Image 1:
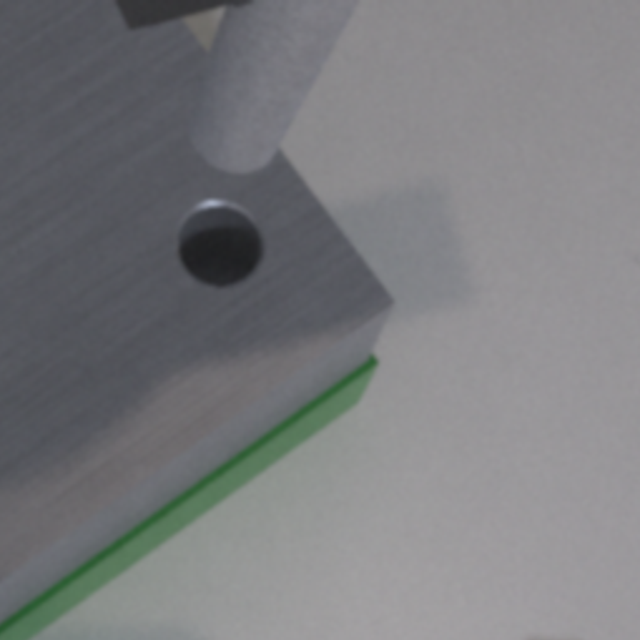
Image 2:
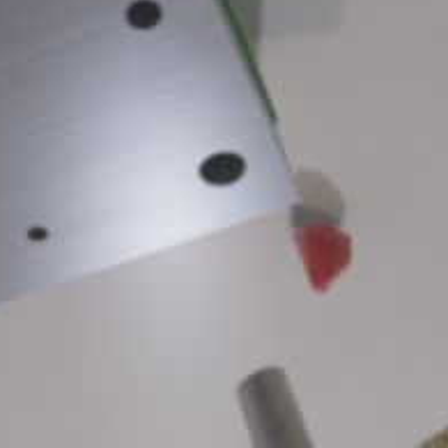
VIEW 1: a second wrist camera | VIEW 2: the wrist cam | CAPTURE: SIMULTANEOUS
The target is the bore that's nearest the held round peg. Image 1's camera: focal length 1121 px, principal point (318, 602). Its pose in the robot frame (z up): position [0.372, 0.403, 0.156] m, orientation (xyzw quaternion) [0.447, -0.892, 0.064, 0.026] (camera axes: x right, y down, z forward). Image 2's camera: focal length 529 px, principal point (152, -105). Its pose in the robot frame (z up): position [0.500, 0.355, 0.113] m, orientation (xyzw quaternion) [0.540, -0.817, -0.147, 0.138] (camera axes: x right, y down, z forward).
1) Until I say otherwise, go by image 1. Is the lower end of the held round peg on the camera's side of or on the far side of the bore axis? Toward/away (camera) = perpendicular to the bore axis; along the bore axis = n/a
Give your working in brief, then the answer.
Image 1: tip at (233, 127), bore at (219, 244)
Image 2: tip at (260, 381), bore at (222, 169)
Let g be the gap along the axis, d the offset away from image 1's camera, and s the offset to the right in image 1
s ≈ 0.8 mm
In image 1 it looks 8.8 mm out along the axis: 0.39 g + 0.92 d - 0.01 s = 8.8
In image 2 it looks 27.1 mm out along the axis: 0.78 g - 0.55 d + 0.3 s = 27.1
Solving: g = 31.7 mm, d = -3.9 mm
Answer: camera's side
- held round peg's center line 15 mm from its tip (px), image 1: (284, 15)
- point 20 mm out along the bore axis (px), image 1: (223, 152)
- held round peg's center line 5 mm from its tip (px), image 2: (276, 427)
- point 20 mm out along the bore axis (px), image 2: (246, 277)
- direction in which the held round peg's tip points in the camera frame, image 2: [-0.25, -0.42, 0.87]
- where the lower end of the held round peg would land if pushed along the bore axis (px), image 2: (219, 183)
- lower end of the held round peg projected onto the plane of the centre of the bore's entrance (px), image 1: (225, 279)
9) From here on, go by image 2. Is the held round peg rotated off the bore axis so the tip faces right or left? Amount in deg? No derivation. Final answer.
left, 10°
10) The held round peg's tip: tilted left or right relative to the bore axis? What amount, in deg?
left, 10°
